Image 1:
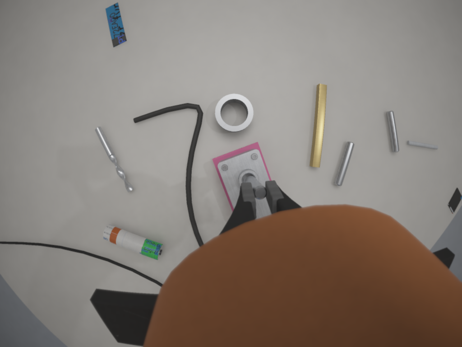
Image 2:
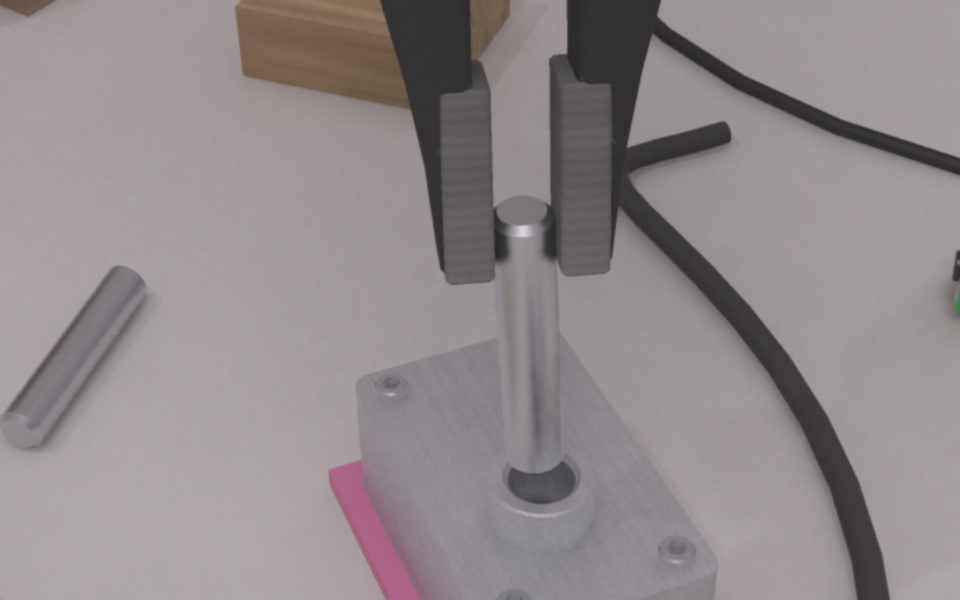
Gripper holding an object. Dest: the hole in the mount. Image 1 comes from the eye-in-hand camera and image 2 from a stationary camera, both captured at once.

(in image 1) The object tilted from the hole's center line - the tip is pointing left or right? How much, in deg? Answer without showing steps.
3° left

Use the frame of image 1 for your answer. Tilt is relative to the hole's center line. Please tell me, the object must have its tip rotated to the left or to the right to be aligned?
To the right.

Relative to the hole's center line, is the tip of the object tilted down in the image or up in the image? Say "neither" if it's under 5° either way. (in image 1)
neither

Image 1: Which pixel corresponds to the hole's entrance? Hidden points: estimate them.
(248, 180)

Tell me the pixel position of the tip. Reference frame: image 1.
(250, 181)

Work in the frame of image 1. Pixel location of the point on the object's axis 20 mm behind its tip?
(254, 185)

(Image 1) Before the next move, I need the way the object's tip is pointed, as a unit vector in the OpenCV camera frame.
[-0.05, -0.12, 0.99]

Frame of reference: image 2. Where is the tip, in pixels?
(535, 457)

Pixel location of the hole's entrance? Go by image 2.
(541, 475)

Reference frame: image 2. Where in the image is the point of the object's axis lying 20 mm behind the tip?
(529, 359)

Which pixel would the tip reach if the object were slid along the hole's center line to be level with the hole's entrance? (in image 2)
(534, 475)

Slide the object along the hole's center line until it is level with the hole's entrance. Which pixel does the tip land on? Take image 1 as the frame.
(250, 180)

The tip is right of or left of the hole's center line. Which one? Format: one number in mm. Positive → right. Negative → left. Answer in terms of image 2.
-1
